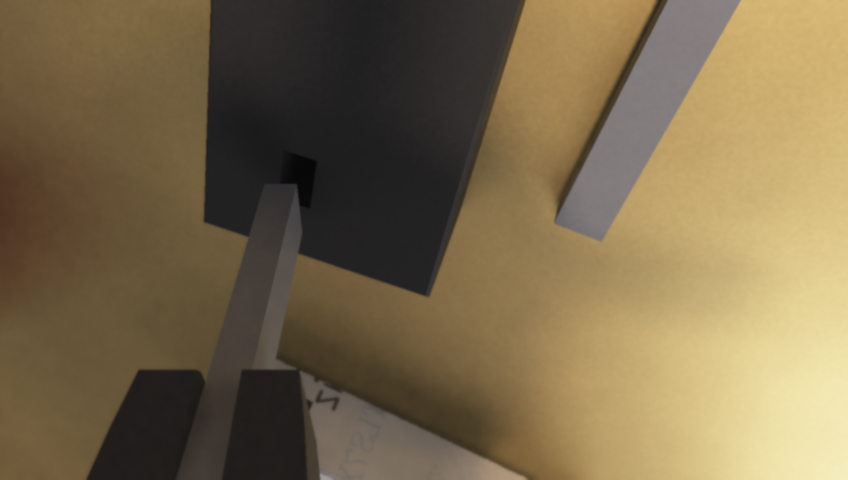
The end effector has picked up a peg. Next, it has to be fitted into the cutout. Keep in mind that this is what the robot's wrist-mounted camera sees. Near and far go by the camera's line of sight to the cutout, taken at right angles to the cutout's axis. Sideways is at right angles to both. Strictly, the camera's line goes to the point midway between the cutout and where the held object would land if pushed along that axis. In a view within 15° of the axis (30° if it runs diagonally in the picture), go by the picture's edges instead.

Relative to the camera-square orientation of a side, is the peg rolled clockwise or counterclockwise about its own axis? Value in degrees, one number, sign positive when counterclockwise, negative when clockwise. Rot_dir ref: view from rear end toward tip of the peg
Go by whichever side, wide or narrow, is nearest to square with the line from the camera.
18
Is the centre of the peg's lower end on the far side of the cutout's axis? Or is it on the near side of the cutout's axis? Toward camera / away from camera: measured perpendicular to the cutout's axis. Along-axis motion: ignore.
far side
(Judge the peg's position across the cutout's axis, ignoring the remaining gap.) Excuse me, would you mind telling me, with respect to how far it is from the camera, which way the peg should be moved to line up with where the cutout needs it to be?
Nearer the camera
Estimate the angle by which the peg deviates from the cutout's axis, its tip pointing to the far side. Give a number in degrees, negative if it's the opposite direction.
10
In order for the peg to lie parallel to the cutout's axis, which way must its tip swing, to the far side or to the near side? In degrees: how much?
10 deg to the near side
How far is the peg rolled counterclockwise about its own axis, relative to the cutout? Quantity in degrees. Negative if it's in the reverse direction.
13
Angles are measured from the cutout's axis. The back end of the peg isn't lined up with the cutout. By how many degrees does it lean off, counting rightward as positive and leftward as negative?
+10°
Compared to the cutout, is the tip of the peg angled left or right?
Left.
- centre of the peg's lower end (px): [284, 208]
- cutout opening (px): [297, 180]
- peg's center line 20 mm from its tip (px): [260, 303]
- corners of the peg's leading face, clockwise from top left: [264, 183], [296, 183], [302, 232], [271, 232]
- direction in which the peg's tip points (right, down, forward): [0.00, -0.60, 0.80]
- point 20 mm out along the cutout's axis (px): [237, 272]
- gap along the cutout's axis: 0.32 cm
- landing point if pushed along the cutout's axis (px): [292, 195]
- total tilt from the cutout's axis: 14 deg
